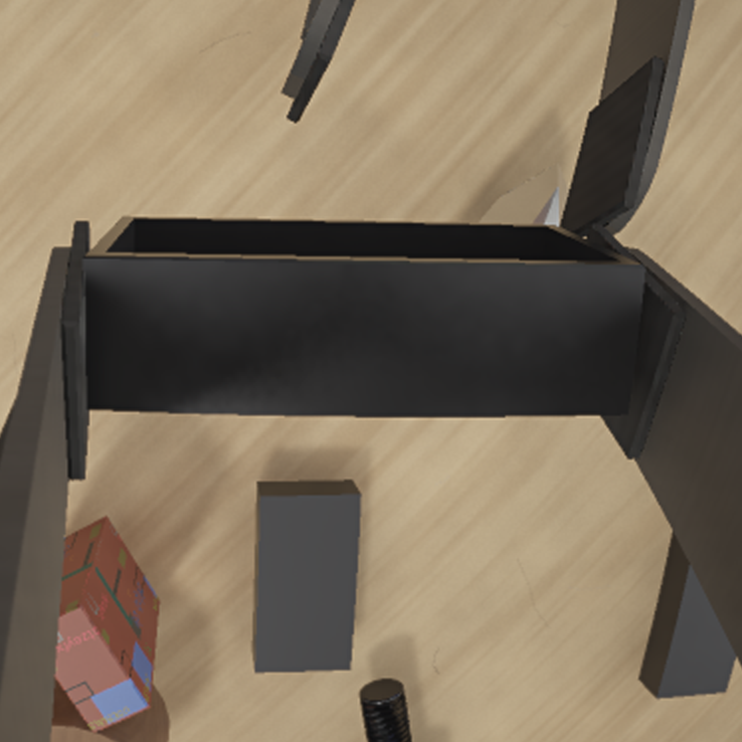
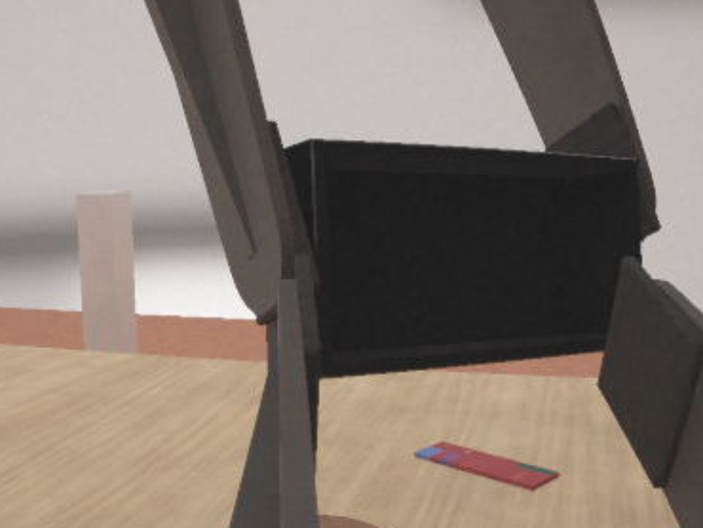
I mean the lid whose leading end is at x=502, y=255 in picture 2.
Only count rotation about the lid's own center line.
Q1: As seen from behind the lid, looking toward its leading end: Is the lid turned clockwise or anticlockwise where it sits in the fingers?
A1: anticlockwise

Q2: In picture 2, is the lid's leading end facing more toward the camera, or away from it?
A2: toward

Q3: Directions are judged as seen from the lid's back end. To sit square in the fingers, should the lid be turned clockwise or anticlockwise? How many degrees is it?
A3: 6° clockwise

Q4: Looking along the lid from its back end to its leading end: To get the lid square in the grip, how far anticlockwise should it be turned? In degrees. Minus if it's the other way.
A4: -6
